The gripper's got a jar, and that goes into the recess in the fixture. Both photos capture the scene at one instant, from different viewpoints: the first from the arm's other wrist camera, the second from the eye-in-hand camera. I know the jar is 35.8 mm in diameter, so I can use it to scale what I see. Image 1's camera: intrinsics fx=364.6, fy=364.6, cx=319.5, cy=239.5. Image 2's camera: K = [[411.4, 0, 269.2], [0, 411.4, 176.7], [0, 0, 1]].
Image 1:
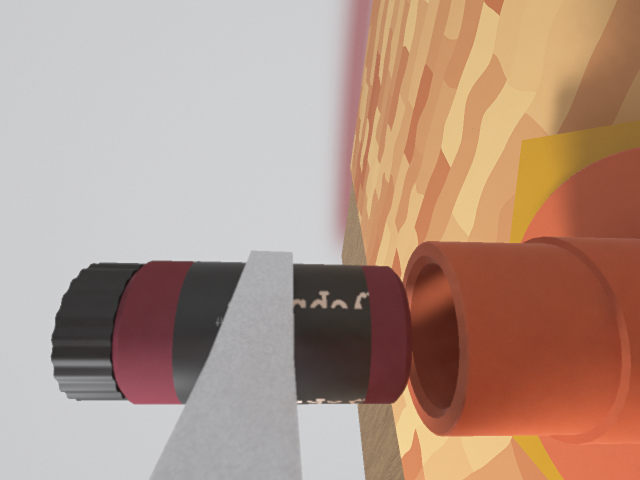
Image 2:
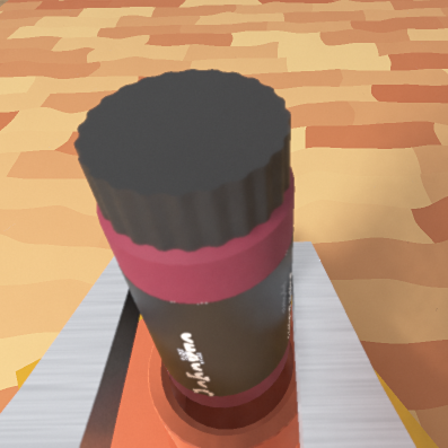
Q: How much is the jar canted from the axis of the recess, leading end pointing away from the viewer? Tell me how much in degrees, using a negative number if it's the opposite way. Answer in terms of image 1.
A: 0

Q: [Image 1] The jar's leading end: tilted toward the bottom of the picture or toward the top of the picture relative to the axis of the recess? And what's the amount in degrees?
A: 0°

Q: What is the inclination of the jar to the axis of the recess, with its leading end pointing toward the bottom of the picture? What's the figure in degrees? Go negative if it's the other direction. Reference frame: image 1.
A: 0
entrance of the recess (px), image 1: (424, 332)
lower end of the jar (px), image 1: (393, 331)
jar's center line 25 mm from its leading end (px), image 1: (301, 330)
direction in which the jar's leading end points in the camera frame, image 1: [1.00, 0.03, 0.07]
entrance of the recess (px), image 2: (231, 356)
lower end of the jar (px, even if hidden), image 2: (227, 342)
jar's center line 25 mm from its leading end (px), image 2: (219, 296)
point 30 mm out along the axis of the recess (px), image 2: (220, 305)
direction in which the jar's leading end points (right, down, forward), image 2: [0.02, 0.73, 0.68]
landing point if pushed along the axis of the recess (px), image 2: (230, 355)
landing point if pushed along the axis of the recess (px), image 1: (424, 332)
